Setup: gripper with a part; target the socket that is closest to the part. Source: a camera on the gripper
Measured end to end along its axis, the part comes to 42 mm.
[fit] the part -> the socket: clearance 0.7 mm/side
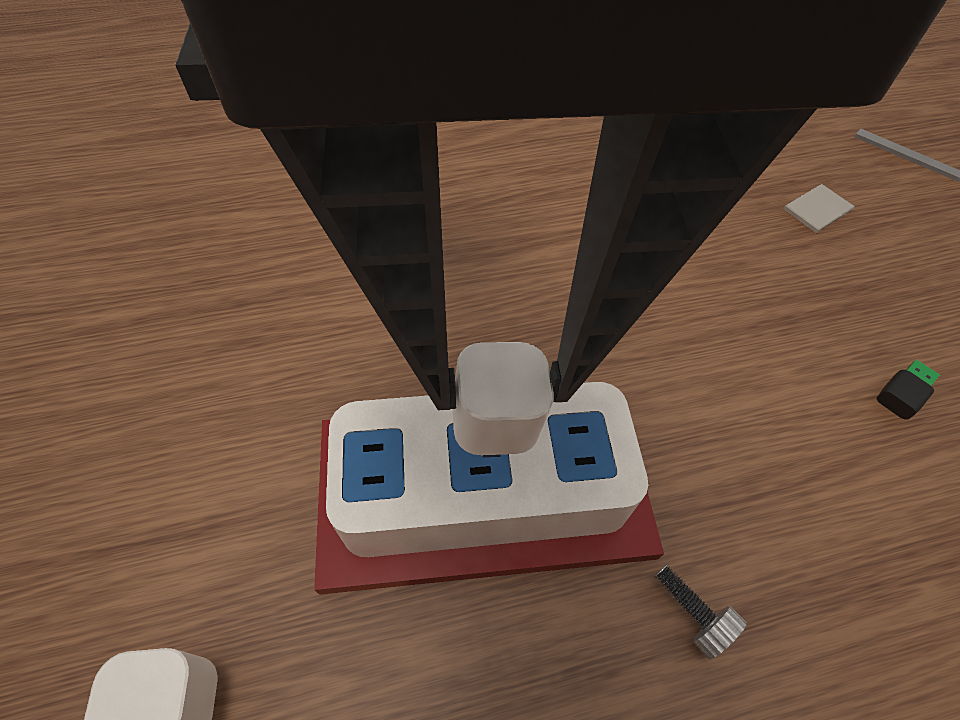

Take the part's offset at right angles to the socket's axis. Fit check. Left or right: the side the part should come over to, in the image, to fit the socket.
Left
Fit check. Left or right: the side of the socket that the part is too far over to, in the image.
Right
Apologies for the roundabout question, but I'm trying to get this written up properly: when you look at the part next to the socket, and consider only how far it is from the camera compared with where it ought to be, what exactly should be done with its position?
Move it closer to the camera
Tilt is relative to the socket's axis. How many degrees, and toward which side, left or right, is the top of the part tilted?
4.5 degrees, right
